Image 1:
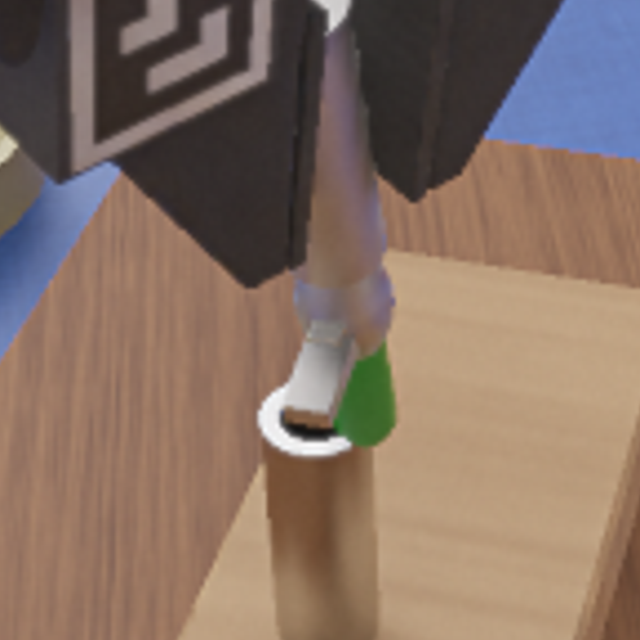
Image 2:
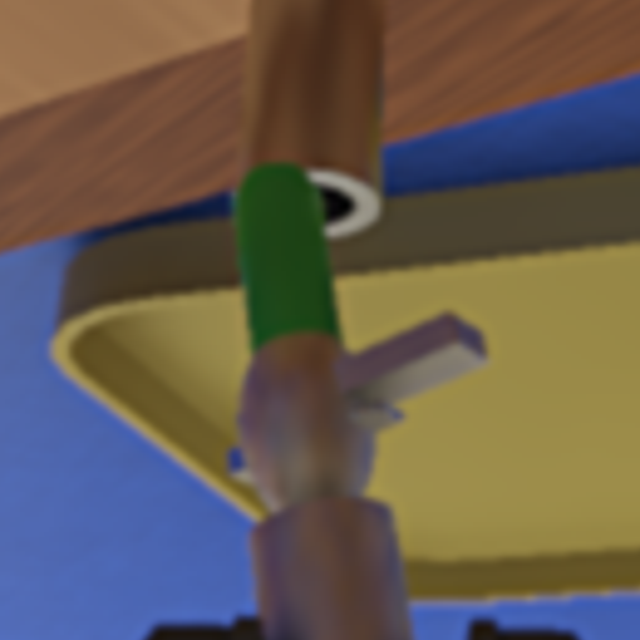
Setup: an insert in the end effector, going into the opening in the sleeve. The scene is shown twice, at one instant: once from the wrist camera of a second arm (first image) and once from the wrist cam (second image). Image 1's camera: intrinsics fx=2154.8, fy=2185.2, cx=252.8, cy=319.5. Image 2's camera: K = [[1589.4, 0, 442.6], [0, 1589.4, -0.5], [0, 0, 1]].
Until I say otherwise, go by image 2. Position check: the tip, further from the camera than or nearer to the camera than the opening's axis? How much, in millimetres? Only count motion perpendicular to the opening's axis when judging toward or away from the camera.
nearer, 5 mm

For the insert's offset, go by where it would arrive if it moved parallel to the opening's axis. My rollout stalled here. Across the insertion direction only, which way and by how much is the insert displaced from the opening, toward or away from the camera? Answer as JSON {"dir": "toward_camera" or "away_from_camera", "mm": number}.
{"dir": "toward_camera", "mm": 5}

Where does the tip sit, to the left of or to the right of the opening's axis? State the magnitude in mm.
left, 2 mm

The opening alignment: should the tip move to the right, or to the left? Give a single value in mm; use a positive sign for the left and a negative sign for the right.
-2

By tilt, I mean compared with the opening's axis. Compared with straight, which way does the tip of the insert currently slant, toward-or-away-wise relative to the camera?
Away from the camera

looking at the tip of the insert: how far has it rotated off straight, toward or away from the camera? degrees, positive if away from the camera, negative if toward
+5°
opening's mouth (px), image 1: [316, 416]
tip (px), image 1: [367, 428]
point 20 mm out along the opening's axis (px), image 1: [305, 238]
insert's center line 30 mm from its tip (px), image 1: [325, 196]
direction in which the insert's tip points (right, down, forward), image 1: [0.15, 0.64, 0.75]
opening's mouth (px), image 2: [306, 205]
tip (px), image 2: [273, 179]
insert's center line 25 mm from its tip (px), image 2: [324, 546]
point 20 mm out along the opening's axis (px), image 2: [290, 493]
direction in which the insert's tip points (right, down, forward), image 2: [-0.18, -0.77, 0.61]
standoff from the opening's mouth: 1 mm
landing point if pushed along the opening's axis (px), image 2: [274, 171]
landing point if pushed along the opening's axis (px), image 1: [368, 432]
